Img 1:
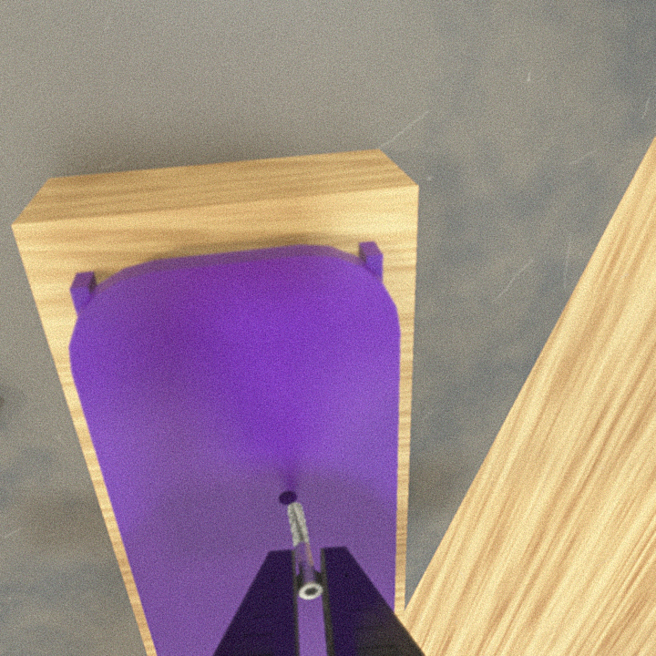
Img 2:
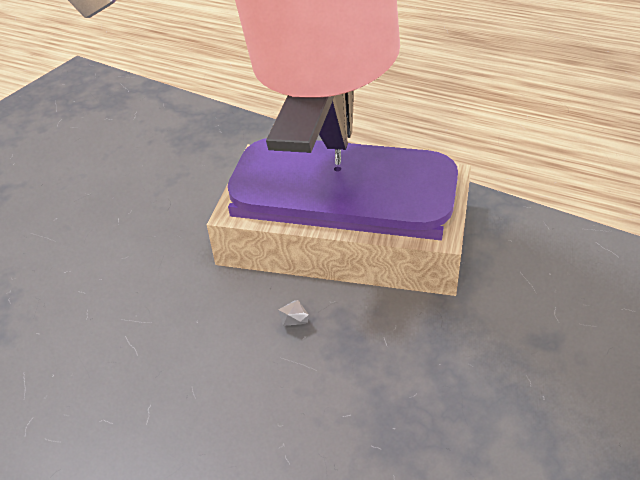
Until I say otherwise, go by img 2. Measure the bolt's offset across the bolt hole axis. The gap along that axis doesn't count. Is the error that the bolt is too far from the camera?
Yes
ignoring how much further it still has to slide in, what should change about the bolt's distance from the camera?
make it closer
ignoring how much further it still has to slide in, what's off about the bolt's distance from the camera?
it's too far
